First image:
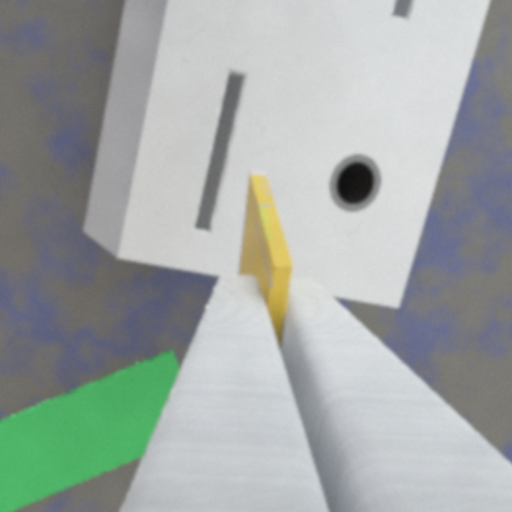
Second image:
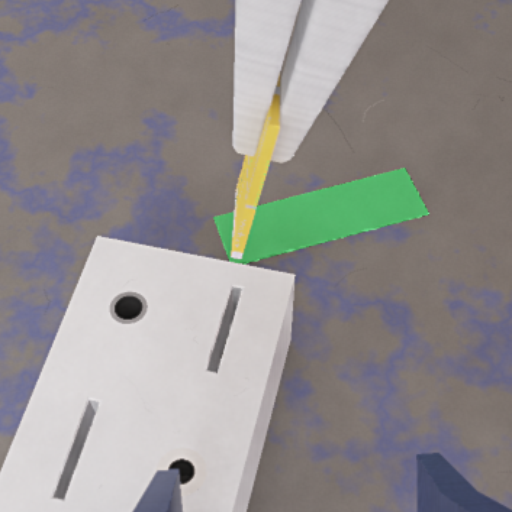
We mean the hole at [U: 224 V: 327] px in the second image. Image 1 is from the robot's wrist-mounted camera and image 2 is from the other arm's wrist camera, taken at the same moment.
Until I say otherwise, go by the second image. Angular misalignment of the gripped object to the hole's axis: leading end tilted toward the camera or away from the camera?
toward

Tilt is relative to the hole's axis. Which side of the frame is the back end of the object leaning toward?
Right

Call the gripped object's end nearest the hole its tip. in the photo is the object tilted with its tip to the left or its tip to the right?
left

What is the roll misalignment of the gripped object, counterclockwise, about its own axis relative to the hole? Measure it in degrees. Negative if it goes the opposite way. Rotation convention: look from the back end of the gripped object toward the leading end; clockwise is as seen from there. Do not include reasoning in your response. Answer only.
11

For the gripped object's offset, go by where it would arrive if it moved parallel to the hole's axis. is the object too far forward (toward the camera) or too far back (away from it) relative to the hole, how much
too far back, 11.7 mm

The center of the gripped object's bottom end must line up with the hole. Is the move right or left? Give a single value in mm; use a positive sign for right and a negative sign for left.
-4.5

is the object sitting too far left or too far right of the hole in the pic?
too far right
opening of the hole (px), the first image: x=219, y=154
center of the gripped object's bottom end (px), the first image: x=247, y=254
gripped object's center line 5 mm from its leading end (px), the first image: x=249, y=268
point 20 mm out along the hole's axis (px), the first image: x=262, y=162
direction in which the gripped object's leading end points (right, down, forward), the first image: [0.03, -0.57, 0.82]
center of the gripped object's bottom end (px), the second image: x=238, y=223
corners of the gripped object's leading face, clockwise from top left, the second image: x=235, y=189, x=244, y=191, x=240, y=259, x=231, y=257
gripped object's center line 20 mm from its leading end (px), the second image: x=260, y=145
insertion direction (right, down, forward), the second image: [0.01, 0.43, 0.90]
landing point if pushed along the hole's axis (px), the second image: x=240, y=286
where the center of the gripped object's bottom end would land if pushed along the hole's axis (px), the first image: x=197, y=231
